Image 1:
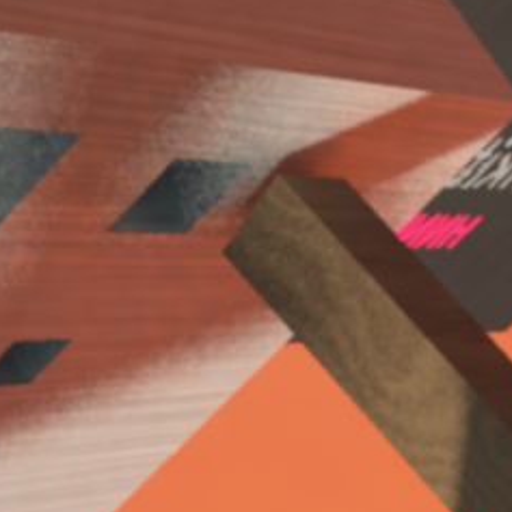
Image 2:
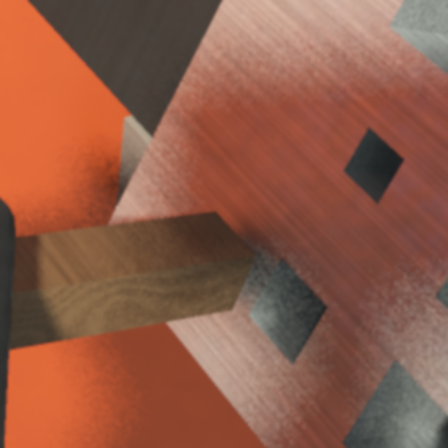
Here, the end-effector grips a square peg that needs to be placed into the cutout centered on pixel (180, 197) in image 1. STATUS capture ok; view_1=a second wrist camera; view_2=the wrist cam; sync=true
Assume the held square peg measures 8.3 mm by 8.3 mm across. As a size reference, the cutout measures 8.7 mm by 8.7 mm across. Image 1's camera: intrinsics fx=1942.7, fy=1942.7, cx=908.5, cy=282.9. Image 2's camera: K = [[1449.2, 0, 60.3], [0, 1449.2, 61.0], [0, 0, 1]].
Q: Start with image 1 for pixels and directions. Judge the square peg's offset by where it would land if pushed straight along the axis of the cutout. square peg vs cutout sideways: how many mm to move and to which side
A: 5.9 mm, left
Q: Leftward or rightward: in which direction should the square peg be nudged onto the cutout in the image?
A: Leftward
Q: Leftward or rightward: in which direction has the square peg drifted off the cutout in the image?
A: Rightward
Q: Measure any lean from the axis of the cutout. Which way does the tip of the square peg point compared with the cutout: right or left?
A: Left
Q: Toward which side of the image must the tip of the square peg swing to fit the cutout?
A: Right
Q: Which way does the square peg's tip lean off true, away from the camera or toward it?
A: Away
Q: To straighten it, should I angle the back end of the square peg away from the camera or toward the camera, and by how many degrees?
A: Away from the camera, 4.4 degrees
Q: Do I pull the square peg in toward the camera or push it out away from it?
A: Pull it in toward the camera, 8.0 mm.
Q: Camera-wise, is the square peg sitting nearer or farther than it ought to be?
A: farther
